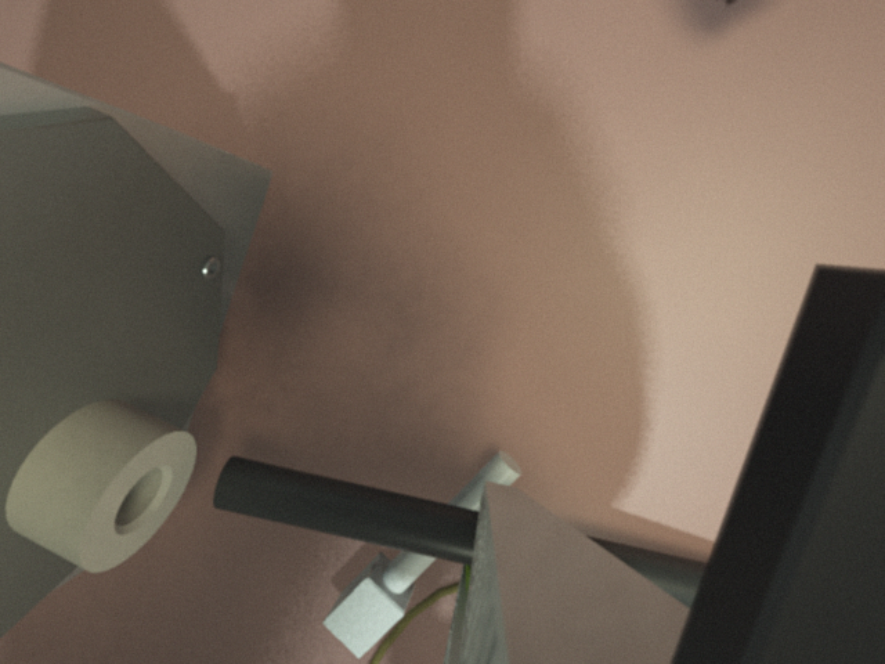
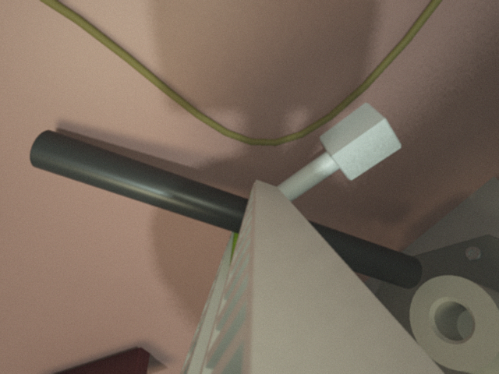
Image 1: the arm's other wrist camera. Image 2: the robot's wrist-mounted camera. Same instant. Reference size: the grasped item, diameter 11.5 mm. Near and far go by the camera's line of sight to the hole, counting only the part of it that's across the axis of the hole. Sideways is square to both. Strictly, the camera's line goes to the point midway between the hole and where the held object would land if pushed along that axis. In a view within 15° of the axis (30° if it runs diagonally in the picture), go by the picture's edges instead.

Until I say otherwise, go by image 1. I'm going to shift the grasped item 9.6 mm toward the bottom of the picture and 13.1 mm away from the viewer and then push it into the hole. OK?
Not yet. That move goes the wrong way. Tilt the grasped item's rear end 13 degrees toward the bottom of the picture and 2 degrees toward the viewer, pivoting on its tip. Shift the grasped item 9.6 mm toward the bottom of the picture and 13.1 mm toward the viewer. Then slide it straight in.
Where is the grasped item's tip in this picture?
(225, 481)
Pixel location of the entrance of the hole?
(144, 499)
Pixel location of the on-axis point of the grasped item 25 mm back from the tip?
(336, 506)
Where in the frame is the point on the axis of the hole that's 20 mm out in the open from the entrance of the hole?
(234, 546)
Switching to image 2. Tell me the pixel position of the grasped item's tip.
(409, 272)
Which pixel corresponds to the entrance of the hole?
(450, 319)
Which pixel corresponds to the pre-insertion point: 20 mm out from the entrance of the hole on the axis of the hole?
(409, 307)
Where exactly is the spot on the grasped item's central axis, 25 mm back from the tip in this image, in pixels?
(347, 251)
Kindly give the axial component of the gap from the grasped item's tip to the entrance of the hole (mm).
7.0
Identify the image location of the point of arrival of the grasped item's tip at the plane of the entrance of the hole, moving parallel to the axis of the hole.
(421, 277)
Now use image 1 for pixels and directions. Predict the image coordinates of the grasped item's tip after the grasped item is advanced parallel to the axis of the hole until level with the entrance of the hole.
(198, 468)
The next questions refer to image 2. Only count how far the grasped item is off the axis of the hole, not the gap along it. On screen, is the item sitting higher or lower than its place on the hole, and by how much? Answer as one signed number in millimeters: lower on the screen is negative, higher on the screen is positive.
+10.4 mm
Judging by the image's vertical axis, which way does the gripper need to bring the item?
Down
